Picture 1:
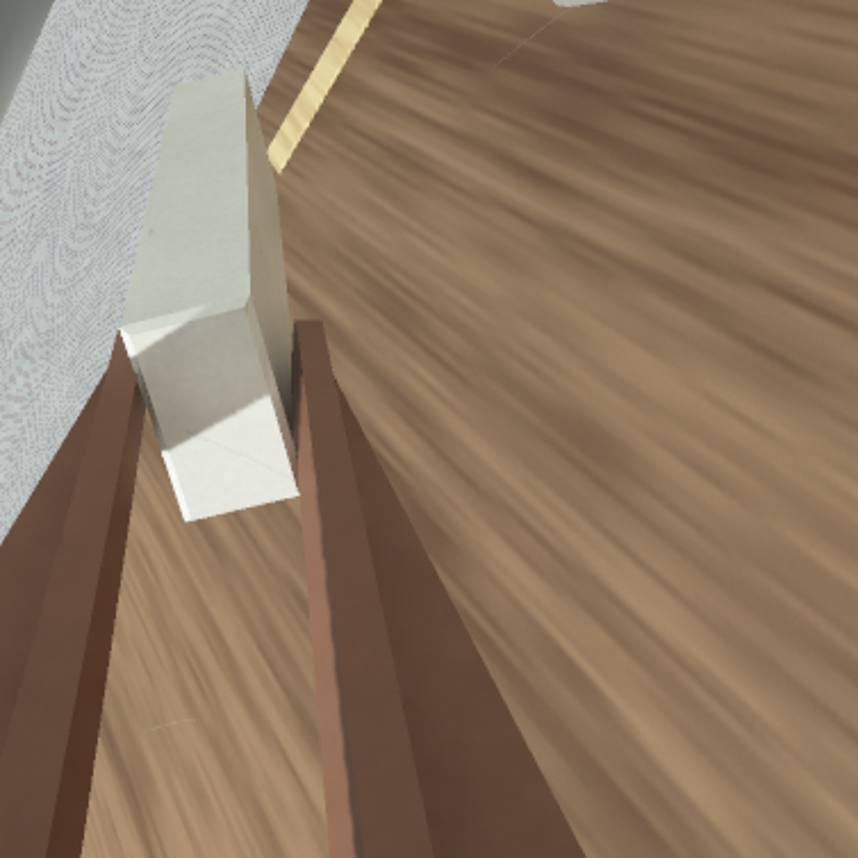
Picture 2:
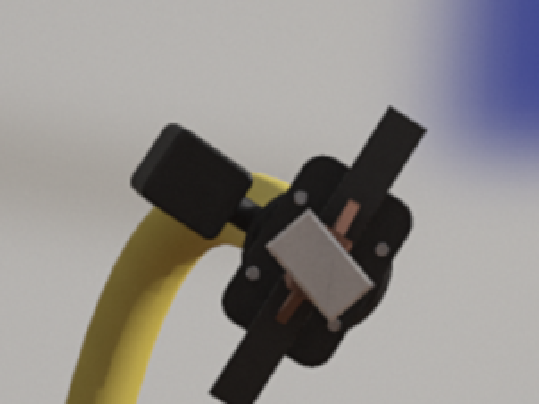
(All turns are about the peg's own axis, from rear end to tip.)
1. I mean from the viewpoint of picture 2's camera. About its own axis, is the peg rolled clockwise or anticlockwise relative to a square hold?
clockwise
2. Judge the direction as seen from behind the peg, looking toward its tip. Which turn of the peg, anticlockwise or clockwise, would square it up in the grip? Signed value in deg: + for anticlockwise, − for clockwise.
-17
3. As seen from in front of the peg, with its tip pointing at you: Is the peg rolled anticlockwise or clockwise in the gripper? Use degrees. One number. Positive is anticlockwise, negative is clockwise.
-17
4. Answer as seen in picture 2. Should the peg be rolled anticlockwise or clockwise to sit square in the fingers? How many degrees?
anticlockwise, 17°
